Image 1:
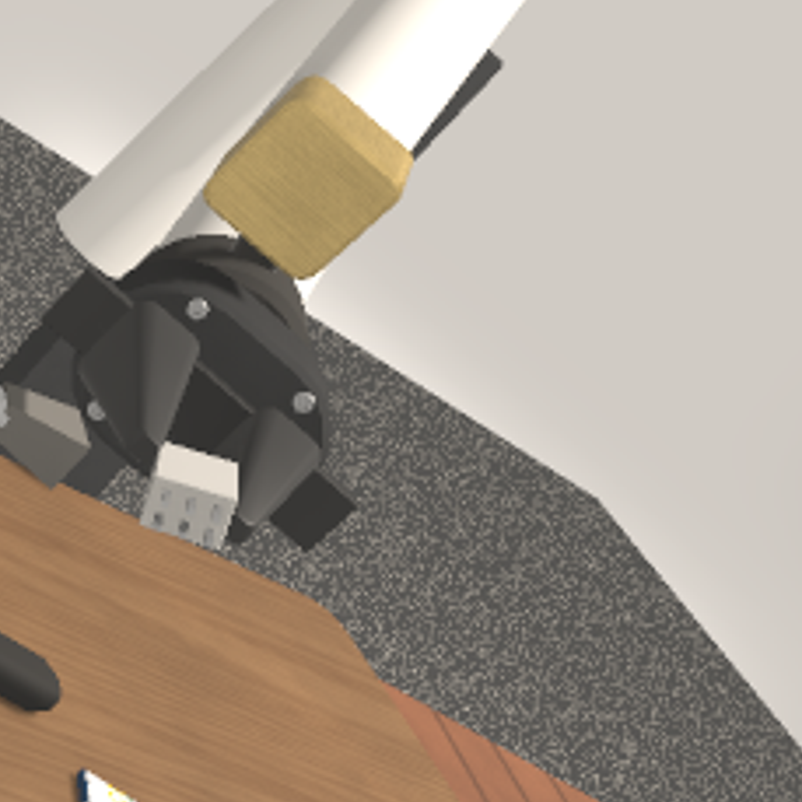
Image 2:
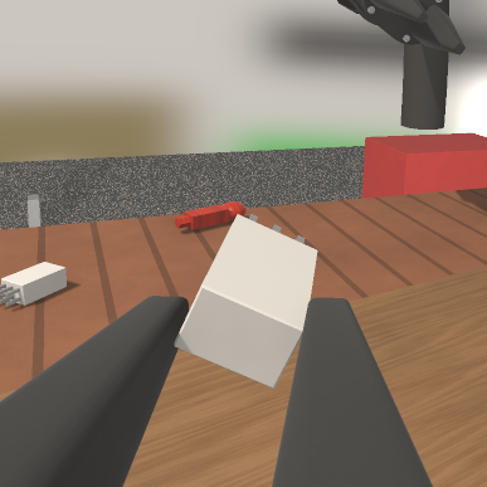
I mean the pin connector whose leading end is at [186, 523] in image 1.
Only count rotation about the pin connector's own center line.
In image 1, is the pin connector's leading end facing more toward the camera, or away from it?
toward
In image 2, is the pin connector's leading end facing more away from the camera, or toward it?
away
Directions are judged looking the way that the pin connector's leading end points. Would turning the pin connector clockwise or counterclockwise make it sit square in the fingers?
counterclockwise
